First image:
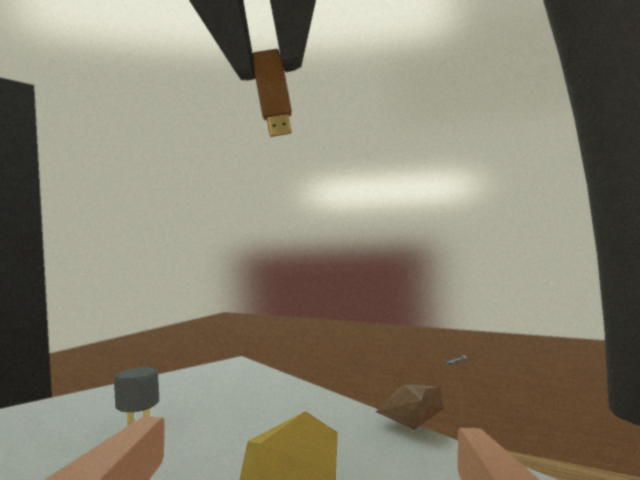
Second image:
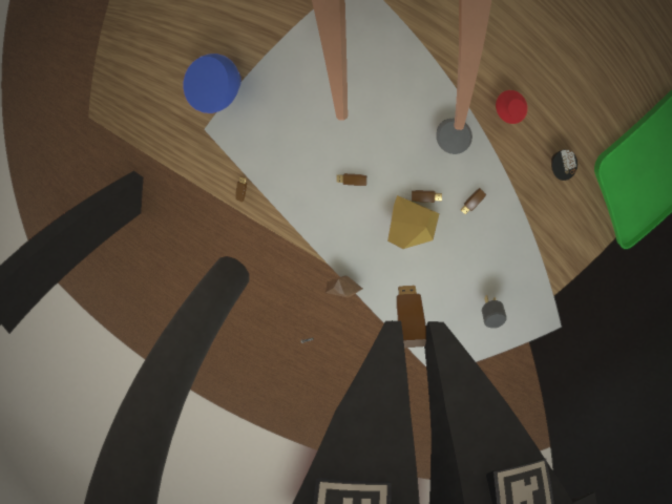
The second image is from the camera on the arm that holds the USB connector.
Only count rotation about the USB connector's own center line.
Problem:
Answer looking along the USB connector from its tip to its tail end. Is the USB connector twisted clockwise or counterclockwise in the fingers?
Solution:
Clockwise
